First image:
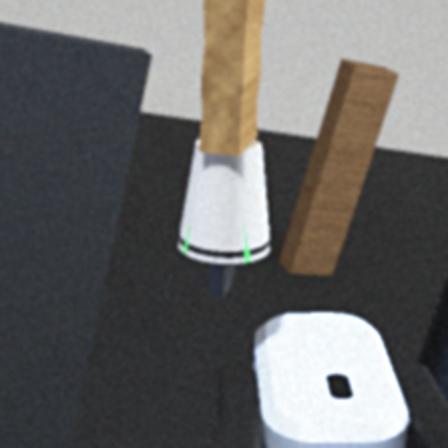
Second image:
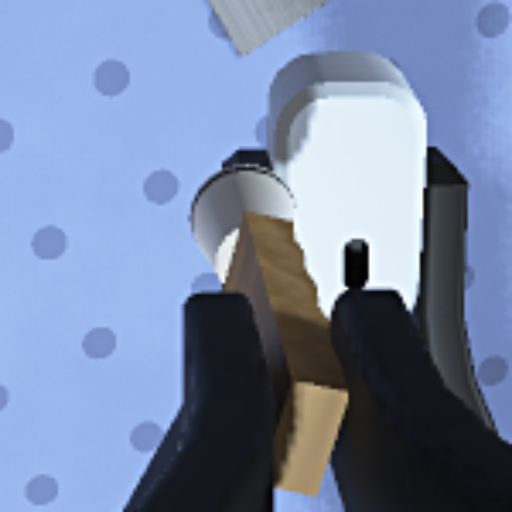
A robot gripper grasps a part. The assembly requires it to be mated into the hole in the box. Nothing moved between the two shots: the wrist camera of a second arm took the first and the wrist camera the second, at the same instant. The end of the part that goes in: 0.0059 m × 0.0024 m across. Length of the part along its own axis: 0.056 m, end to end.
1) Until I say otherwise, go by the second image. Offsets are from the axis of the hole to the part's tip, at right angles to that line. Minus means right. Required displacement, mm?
-11 mm

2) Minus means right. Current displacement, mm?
11 mm

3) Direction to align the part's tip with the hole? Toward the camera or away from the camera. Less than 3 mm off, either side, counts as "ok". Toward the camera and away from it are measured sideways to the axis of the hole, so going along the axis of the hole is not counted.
away

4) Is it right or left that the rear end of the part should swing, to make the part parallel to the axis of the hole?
left

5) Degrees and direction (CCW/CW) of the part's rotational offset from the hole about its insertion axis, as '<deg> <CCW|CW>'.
14 CW

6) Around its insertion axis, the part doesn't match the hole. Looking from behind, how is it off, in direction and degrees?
Clockwise by 14°

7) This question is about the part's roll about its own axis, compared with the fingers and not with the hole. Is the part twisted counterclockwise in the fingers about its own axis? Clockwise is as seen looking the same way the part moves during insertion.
no
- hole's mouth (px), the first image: x=339, y=386
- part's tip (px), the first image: x=221, y=292
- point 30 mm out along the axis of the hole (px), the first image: x=355, y=145
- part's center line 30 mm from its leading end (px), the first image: x=233, y=56
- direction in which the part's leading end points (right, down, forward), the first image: [-0.04, 0.90, 0.44]
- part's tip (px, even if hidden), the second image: x=237, y=196
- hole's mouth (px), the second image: x=355, y=264
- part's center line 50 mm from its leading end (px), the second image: x=294, y=401
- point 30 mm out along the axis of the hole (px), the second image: x=391, y=375
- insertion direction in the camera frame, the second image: [0.05, -0.36, 0.93]
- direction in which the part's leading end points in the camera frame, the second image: [0.00, -0.36, 0.93]
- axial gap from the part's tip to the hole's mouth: 8 mm
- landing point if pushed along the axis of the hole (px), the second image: x=234, y=175
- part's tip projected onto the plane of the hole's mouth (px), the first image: x=221, y=344

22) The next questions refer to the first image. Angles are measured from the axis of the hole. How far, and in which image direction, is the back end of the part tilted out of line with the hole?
3° to the right
